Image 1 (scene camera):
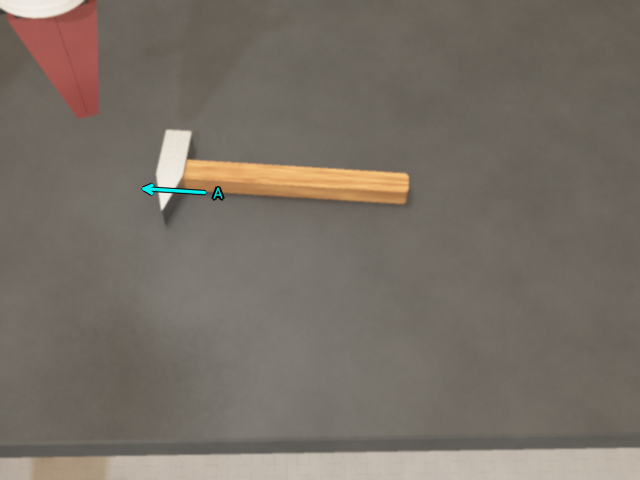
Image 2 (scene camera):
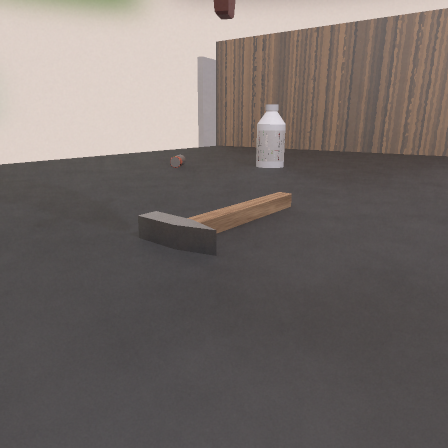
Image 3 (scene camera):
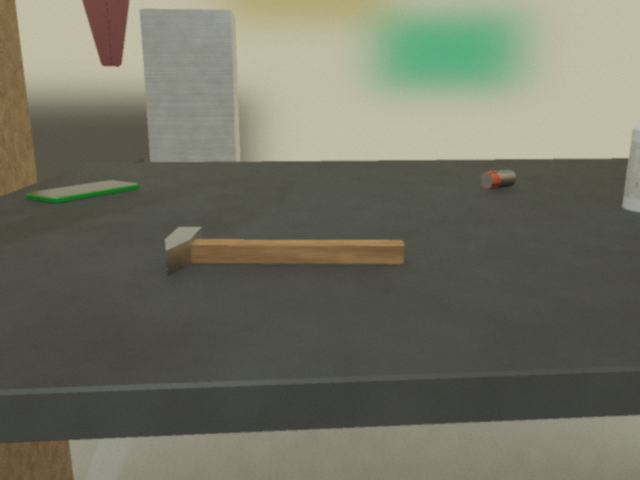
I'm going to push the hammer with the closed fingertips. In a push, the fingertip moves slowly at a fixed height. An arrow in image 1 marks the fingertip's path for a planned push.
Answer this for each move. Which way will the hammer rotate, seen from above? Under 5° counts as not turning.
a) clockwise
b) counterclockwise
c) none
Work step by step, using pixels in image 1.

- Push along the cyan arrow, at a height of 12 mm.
Center of mass: (189, 171)
Path: (204, 192) to (144, 188)
Looking along the push, its line passes 22 mm left of the center of mass.
Pushing on the left turns it clockwise.
Answer: a
